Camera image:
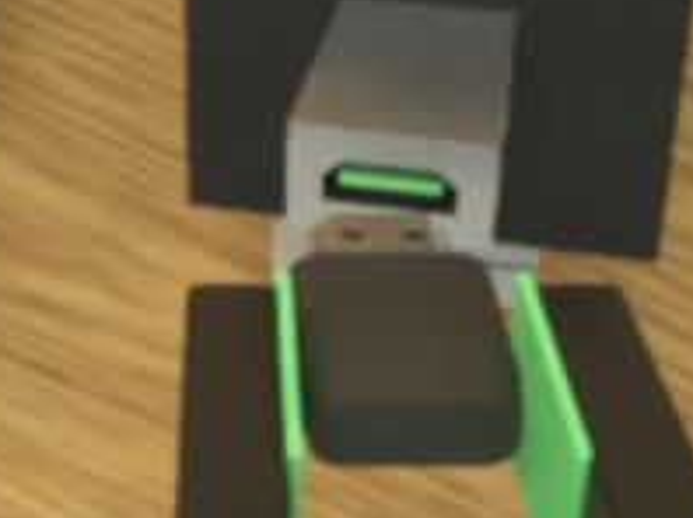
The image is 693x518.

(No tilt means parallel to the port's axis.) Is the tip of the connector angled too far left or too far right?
Too far left
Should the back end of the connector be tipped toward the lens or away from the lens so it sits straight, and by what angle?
Away from the lens, 2°
